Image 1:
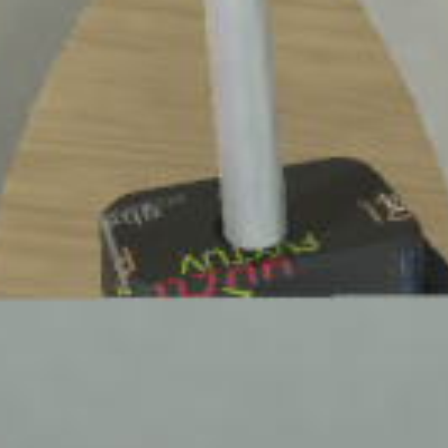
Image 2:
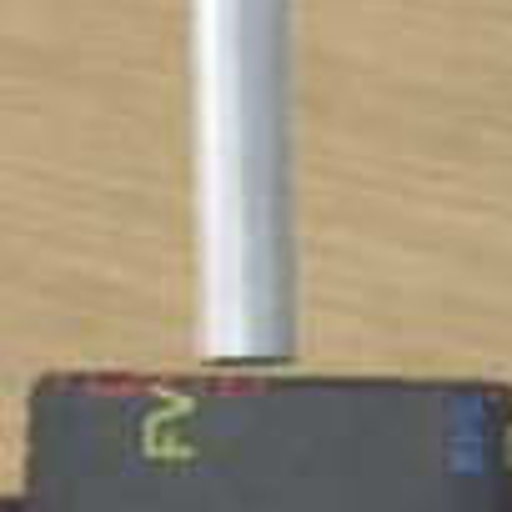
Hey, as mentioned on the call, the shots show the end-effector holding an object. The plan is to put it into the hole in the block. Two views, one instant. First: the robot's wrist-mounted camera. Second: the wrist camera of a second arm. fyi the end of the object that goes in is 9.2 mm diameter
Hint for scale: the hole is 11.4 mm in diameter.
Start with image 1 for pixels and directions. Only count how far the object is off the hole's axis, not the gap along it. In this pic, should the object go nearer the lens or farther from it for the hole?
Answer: Farther
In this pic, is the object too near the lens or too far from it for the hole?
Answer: Too near
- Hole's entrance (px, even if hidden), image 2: [261, 382]
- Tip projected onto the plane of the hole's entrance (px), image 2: [246, 379]
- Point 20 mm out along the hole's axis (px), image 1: [250, 97]
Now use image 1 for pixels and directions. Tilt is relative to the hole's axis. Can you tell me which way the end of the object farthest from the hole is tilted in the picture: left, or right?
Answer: Left
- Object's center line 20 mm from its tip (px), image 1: [244, 98]
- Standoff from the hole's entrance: 2 mm
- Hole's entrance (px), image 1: [253, 226]
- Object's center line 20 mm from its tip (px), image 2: [242, 146]
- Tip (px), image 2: [247, 361]
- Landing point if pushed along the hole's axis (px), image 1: [256, 241]
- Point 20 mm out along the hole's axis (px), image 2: [268, 170]
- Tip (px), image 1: [256, 230]
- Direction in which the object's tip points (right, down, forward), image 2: [0.02, 1.00, -0.09]
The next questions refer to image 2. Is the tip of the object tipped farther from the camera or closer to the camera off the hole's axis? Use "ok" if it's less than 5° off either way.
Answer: ok
